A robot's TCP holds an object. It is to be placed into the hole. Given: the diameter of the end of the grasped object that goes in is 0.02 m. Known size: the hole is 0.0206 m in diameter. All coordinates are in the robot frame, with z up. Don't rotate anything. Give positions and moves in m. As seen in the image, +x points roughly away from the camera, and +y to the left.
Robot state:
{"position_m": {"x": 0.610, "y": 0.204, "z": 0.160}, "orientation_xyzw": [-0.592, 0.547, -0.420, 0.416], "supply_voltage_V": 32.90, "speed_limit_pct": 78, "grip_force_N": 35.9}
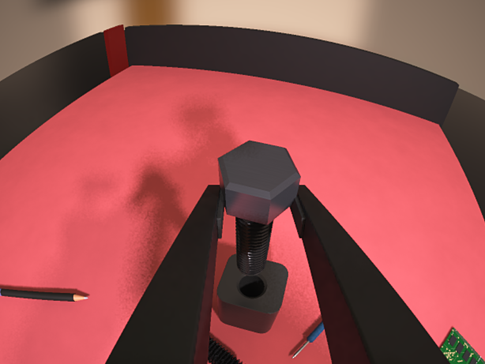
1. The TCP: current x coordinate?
0.610 m
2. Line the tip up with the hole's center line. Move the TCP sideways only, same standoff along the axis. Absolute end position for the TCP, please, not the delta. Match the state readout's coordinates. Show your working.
Now at {"x": 0.610, "y": 0.204, "z": 0.160}
Move by {"x": 0.004, "y": -0.004, "z": 0.000}
x: 0.610 + 0.004 = 0.614
y: 0.204 - 0.004 = 0.200
z: 0.160 + 0.000 = 0.160
So: {"x": 0.614, "y": 0.200, "z": 0.160}
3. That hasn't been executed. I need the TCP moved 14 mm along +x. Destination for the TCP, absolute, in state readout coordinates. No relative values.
{"x": 0.624, "y": 0.204, "z": 0.160}
